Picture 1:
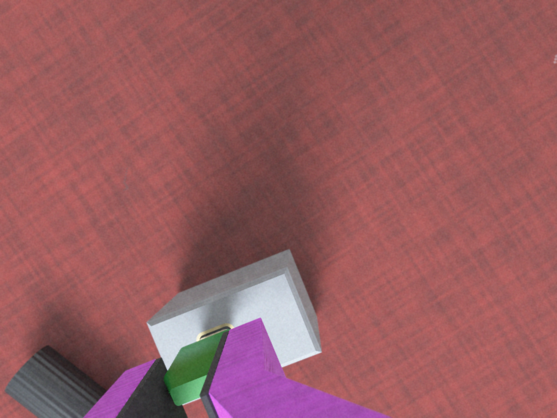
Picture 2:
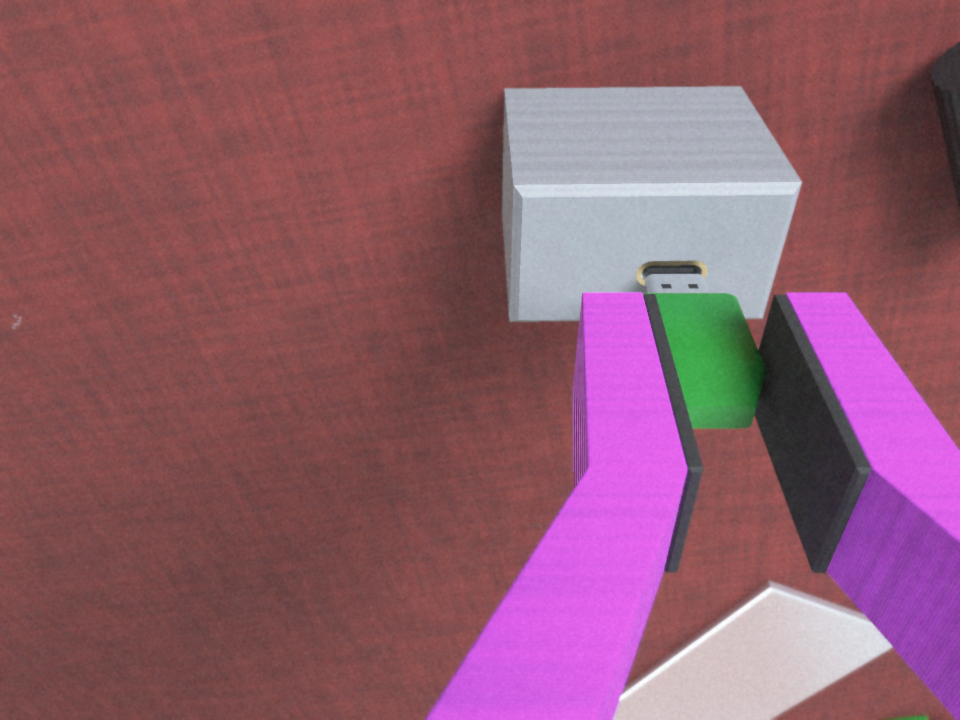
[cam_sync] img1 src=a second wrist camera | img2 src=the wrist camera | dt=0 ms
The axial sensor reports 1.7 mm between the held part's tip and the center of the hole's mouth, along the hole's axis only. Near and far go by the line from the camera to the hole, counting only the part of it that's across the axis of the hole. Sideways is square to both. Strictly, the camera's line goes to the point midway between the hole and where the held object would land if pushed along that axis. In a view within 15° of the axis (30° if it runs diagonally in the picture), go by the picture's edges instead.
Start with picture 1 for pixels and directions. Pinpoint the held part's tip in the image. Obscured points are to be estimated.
[214, 338]

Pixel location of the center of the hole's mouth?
[215, 335]

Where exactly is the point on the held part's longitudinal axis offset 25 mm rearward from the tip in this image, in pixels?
[195, 383]

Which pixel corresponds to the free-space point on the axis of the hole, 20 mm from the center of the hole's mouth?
[198, 367]

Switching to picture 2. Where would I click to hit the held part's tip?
[674, 280]

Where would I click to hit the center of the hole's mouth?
[671, 273]

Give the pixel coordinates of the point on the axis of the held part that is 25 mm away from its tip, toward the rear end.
[711, 399]

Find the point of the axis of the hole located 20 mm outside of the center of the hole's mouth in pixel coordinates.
[702, 366]

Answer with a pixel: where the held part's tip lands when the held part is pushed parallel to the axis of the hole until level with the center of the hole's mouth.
[671, 273]

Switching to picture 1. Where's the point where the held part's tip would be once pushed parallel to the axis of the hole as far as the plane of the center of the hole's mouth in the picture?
[215, 335]

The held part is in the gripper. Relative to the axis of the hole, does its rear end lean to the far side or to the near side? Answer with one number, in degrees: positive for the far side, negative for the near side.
0

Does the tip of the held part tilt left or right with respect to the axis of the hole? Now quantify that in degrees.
left, 2 degrees
